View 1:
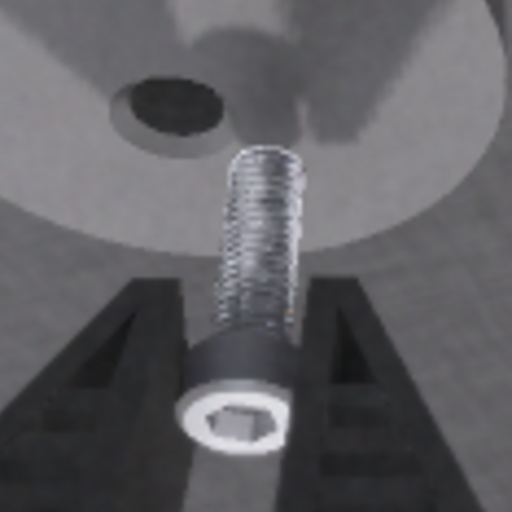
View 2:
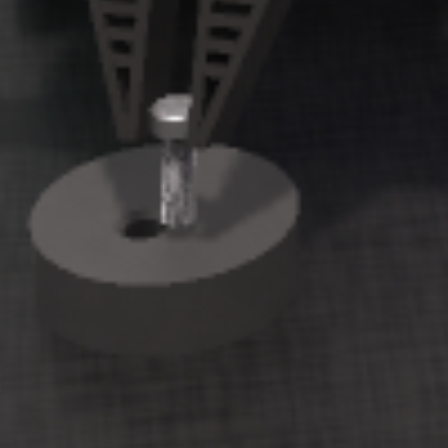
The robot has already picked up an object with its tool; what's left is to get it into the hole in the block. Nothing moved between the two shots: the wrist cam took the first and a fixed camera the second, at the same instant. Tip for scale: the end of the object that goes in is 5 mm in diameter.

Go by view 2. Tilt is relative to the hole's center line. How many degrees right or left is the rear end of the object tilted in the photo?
2° right.
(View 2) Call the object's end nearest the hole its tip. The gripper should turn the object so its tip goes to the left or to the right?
So the tip goes to the right.
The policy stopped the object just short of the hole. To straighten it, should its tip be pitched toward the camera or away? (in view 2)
Its tip should be pitched away from the camera.
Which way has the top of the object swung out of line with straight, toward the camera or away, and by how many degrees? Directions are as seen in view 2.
Away from the camera, 3°
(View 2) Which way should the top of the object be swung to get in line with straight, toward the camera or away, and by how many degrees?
Toward the camera, 3°
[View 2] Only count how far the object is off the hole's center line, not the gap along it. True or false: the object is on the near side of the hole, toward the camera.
True
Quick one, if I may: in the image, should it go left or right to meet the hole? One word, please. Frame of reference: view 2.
left
